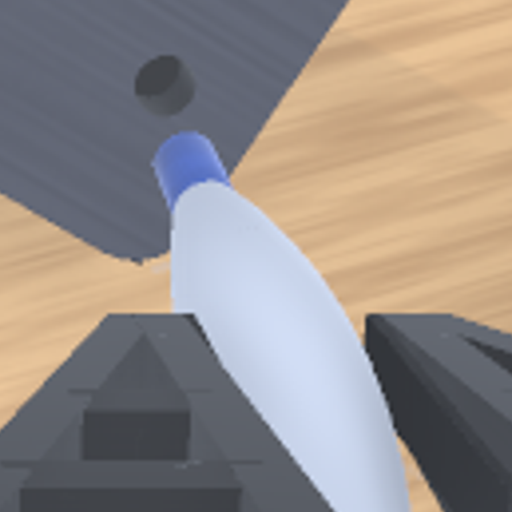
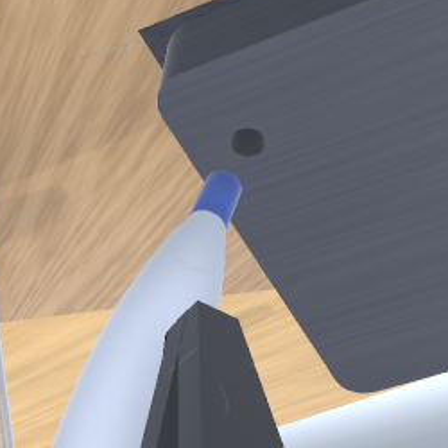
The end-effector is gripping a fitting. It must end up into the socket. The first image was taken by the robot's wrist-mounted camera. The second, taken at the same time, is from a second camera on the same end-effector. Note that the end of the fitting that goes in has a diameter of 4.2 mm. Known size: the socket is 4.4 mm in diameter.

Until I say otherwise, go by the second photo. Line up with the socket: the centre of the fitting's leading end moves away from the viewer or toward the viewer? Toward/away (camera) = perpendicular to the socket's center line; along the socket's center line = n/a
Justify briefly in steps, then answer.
The second photo: tip at [224, 185], socket at [247, 142]
The first photo: tip at [184, 159], socket at [165, 86]
Let g be the gap along the axis, d the offset away from the second photo's camera, and s the offset to the right in the second photo
s ≈ -2.5 mm
In the second photo it looks 4.8 mm out along the axis: 0.63 g + 0.77 d + 0.01 s = 4.8
In the first photo it looks -1.9 mm across the axis (right is positive): 0.99 d + 0.14 s = -1.9
Solving: g = 9.6 mm, d = -1.6 mm
Final answer: Away
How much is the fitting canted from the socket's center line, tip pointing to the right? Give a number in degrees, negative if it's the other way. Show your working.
Tip at [224, 185]
30 mm back along its center line: [127, 410]
If it were straight, that would be at [204, 439]
The difference has a component of 78.6 px to the left
At about 12.49 px/mm, that's 78.6 / 12.49 = 6.3 mm
Its back end leans asin(6.3 / 30) = 12° that way, so its tip points to the right
Final answer: 12
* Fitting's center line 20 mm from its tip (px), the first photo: [251, 314]
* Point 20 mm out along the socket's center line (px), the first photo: [216, 154]
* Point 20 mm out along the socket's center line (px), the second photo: [242, 267]
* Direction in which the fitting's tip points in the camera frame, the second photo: [0.21, -0.42, 0.88]
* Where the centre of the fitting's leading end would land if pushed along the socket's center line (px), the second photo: [228, 131]
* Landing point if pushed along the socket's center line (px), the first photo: [161, 127]
